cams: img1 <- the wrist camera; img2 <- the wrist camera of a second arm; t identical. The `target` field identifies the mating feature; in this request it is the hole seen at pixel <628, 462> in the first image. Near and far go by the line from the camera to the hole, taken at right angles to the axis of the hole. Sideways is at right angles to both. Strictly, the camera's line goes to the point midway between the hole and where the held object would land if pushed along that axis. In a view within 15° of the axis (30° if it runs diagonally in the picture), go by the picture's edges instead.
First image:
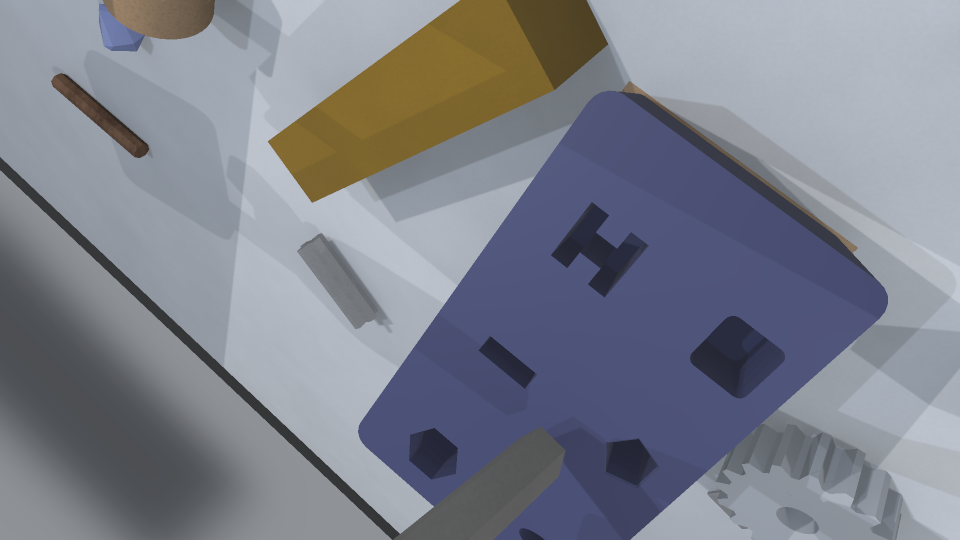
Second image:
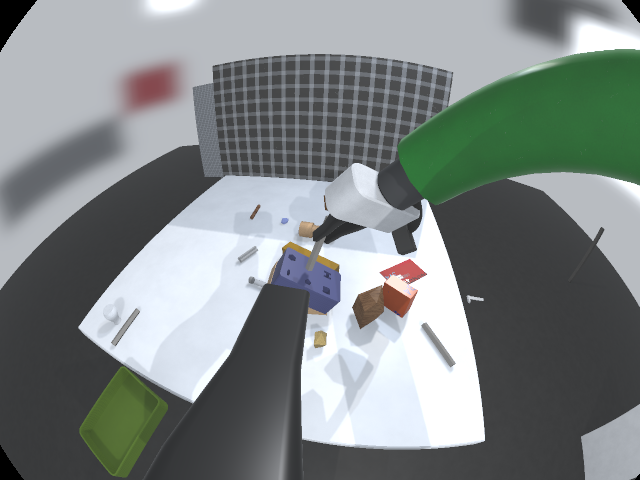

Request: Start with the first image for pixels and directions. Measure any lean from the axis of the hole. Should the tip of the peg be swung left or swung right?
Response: It should be swung left.
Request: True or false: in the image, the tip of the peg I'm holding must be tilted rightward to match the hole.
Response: False
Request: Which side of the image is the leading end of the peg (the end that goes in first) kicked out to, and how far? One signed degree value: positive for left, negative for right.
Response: -17°
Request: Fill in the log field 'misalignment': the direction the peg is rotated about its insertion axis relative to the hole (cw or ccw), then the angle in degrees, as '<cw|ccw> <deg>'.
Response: ccw 23
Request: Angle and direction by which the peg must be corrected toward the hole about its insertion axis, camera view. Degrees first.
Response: 23° clockwise
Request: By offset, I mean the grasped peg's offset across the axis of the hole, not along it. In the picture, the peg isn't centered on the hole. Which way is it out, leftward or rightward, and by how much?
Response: Leftward, 16.6 mm
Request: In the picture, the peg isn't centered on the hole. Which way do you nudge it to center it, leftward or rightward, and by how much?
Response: Rightward, 16.6 mm
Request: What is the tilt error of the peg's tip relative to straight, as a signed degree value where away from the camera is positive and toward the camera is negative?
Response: -6°
